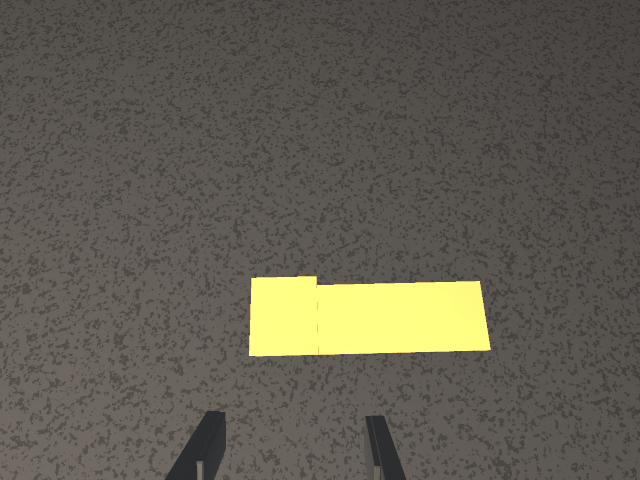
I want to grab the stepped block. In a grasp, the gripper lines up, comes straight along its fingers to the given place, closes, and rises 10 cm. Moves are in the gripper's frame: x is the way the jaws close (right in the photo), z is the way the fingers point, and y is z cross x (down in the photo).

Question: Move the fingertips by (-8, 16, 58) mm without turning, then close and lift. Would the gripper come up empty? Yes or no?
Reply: Yes

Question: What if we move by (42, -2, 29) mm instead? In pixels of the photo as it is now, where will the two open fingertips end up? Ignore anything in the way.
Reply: (323, 392) and (440, 395)

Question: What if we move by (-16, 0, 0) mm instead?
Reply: (189, 429) and (326, 432)

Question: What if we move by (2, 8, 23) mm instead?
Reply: (243, 415) and (363, 419)

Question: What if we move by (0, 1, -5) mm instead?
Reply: (222, 441) and (365, 445)

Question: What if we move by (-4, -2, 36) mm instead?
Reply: (236, 383) and (349, 386)

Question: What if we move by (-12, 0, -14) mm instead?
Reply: (186, 451) and (336, 455)

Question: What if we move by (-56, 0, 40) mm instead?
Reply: (143, 380) and (253, 383)

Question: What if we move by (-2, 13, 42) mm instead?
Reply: (242, 403) and (350, 406)
